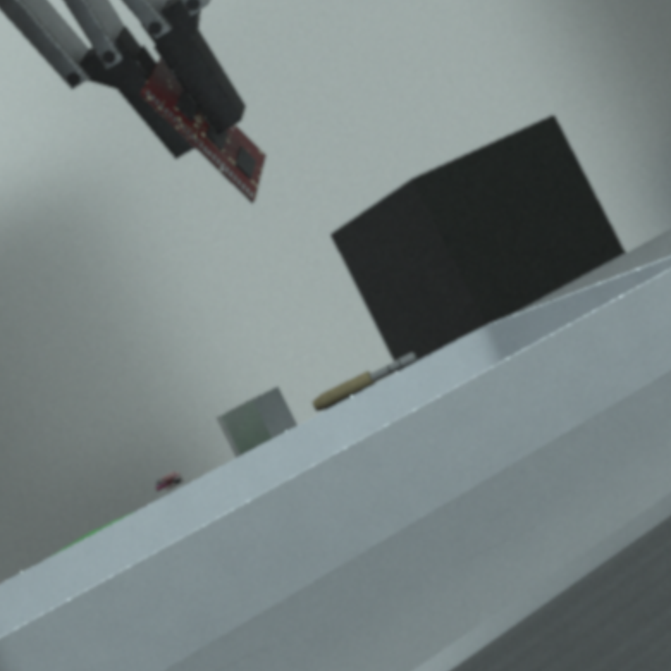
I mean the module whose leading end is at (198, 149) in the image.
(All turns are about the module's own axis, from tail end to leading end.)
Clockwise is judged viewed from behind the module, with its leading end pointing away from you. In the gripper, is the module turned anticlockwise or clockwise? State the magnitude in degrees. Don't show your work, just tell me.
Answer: Clockwise, 10 degrees
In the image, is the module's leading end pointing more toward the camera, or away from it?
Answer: Toward
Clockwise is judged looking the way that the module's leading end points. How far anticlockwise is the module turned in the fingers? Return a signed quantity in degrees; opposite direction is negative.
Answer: -10
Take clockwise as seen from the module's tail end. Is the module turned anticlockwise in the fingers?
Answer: No
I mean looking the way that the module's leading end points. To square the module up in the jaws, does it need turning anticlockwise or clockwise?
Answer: Anticlockwise
